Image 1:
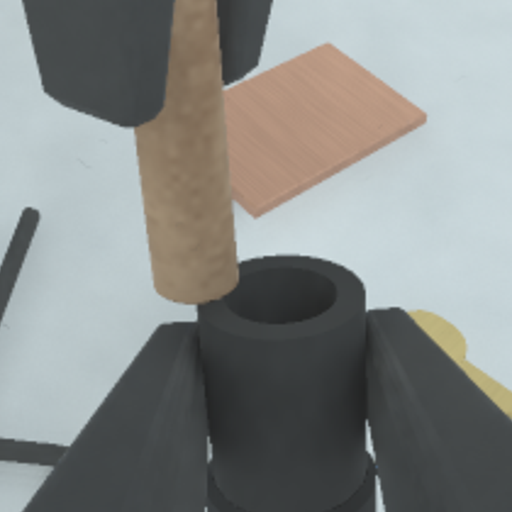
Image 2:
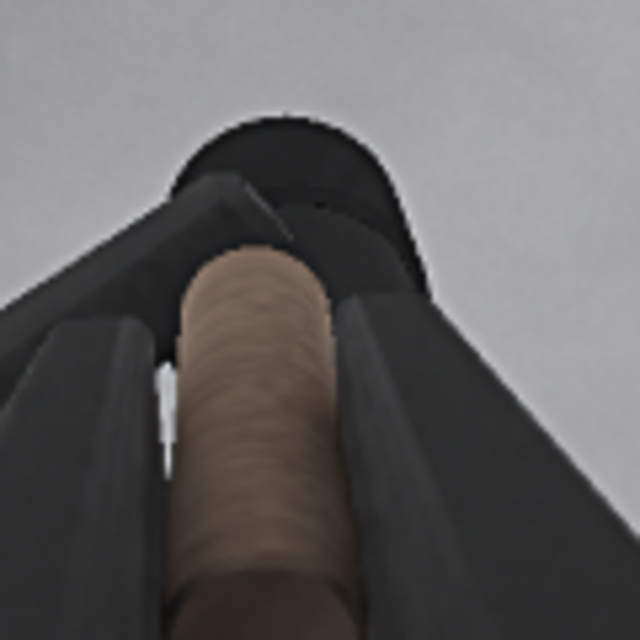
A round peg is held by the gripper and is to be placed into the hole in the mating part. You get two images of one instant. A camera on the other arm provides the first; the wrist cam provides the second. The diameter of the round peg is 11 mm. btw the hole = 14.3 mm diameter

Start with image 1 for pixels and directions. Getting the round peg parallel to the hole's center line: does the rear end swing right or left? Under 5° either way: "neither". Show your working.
Tip at [196, 284]
30 mm back along its center line: [173, 60]
If it were straight, that would be at [177, 58]
The difference has a component of 3.9 px left
At about 8.56 px/mm, that's 3.9 / 8.56 = 0.5 mm
Its rear end leans asin(0.5 / 30) = 1° that way, so its tip points right
=> neither
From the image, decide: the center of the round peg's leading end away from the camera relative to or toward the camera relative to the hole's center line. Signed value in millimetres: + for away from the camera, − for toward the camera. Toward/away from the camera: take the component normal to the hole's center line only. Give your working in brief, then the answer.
Image 1: tip at [196, 284], hole at [280, 294]
Image 2: tip at [255, 315], hole at [316, 437]
Let g be the gap along the axis, d the offset away from image 1's camera, and s the offset to the right in image 1
s ≈ -10.5 mm
In image 1 it looks 1.8 mm out along the axis: 0.87 g + 0.5 d + 0.02 s = 1.8
In image 2 it looks -3.0 mm across the axis (right is positive): 0.82 d + 0.57 s = -3.0
Solving: g = 0.2 mm, d = 3.6 mm
=> 3.6
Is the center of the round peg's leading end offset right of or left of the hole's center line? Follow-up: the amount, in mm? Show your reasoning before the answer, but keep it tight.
Tip at [196, 284], hole at [280, 294]
Gap along the axis ≈ 0.3 mm
Pushed straight in, it lands at [196, 286]
Its miss has a component of 83.1 px left
Scale that way ≈ 7.9 px/mm
Offset = 83.1 / 7.9 = 10.5 mm
=> 10.5 mm left
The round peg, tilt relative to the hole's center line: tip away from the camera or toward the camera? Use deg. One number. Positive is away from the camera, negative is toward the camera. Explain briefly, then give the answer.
Tip at [196, 284]
30 mm back along its center line: [173, 60]
If it were straight, that would be at [177, 58]
The difference has a component of 1.7 px toward the camera
At about 2.43 px/mm, that's 1.7 / 2.43 = 0.7 mm
Its rear end leans asin(0.7 / 30) = 1° that way, so its tip points away from the camera
=> 1
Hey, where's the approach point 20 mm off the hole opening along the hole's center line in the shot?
[273, 145]
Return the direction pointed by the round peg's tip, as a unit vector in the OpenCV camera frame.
[0.05, 0.92, 0.39]
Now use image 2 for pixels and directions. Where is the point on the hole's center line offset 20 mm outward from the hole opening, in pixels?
[334, 545]
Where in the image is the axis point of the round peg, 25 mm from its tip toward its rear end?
[258, 440]
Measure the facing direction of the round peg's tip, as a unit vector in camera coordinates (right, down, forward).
[-0.02, -0.16, 0.99]
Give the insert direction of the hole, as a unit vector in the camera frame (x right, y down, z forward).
[-0.05, -0.16, 0.99]
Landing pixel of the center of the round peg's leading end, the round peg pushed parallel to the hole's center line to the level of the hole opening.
[255, 314]
